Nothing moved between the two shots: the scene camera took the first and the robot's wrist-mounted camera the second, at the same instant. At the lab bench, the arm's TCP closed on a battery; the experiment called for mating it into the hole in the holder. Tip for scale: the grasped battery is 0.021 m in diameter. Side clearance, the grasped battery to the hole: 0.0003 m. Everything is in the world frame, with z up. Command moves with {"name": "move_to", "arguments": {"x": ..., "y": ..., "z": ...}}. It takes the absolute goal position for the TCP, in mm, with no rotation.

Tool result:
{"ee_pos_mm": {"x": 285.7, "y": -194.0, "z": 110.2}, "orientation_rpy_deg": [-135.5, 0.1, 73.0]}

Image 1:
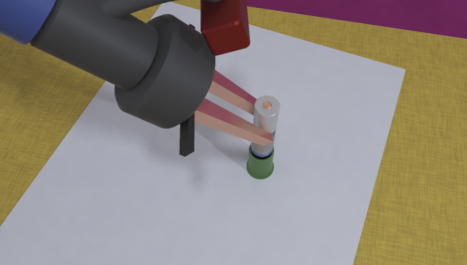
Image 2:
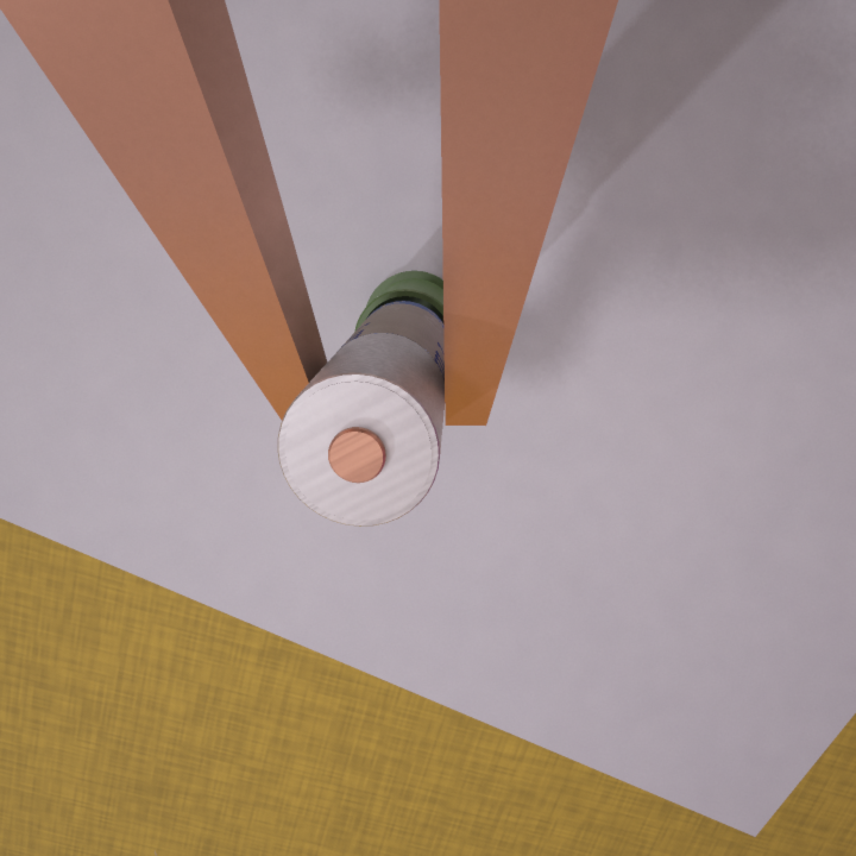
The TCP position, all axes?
{"x": 285.7, "y": -194.0, "z": 110.2}
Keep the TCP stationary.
{"name": "move_to", "arguments": {"x": 285.7, "y": -194.0, "z": 110.2}}
